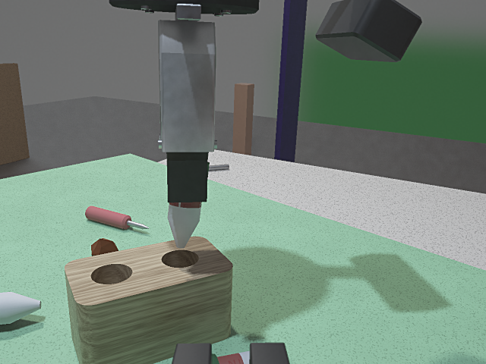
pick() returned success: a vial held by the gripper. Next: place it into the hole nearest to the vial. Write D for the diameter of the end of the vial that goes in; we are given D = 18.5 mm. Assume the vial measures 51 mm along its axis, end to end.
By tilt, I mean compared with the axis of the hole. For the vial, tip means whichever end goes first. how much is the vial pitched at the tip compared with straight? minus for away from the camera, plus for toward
+12°
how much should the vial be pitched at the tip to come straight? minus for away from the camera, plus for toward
-12°
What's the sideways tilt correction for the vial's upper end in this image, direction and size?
Left, 7°
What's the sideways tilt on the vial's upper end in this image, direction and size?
Right, 7°
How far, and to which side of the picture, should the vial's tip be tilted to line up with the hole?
7° to the right
